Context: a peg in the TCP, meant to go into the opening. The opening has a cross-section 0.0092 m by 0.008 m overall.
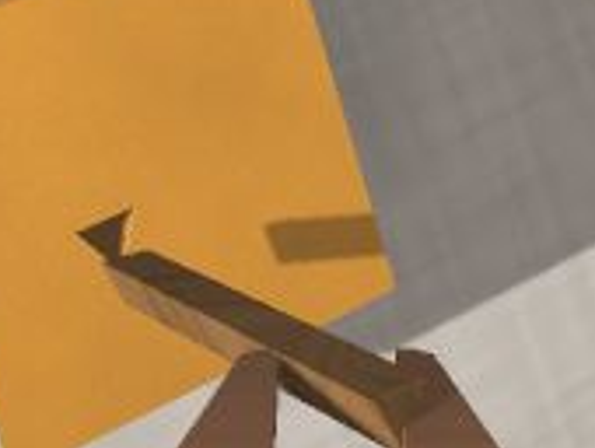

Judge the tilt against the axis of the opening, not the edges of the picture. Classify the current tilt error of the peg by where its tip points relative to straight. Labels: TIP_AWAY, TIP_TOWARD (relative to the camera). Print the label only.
TIP_AWAY
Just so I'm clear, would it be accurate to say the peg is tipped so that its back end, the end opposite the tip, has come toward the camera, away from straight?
Yes
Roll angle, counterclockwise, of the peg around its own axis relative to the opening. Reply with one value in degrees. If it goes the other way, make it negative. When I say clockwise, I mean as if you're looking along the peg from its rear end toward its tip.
-17
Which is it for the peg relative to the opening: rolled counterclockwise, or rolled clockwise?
Clockwise
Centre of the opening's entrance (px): (110, 236)
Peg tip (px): (124, 271)
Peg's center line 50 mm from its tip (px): (325, 373)
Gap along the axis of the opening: 13 mm
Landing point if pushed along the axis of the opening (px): (115, 236)
